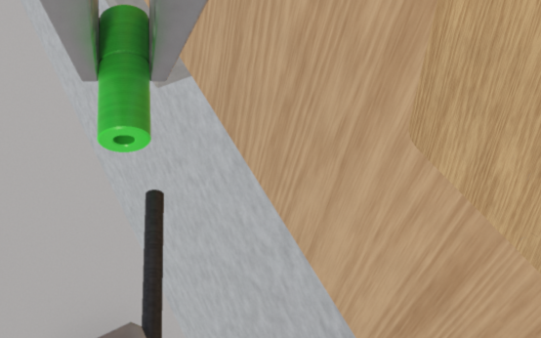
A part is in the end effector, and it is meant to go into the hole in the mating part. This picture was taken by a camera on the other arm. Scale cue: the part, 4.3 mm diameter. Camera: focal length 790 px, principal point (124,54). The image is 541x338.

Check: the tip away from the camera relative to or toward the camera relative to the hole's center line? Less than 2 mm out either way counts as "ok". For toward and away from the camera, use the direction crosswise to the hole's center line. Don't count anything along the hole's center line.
away
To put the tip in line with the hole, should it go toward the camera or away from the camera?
toward
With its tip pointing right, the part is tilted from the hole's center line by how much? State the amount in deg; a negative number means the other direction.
+2
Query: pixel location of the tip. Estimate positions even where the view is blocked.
(154,193)
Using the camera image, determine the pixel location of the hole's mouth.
(124,140)
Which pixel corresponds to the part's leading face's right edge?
(164,193)
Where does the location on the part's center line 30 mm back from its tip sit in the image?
(151,326)
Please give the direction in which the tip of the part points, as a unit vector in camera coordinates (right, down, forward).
[0.04, -0.82, 0.57]
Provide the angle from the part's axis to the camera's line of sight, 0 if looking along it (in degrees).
65°
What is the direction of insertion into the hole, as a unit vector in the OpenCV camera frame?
[0.00, -0.83, 0.56]
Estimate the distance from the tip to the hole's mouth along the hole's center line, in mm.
5 mm
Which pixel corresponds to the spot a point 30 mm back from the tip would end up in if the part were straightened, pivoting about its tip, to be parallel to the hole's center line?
(157,327)
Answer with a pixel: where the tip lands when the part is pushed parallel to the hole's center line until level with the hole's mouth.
(154,174)
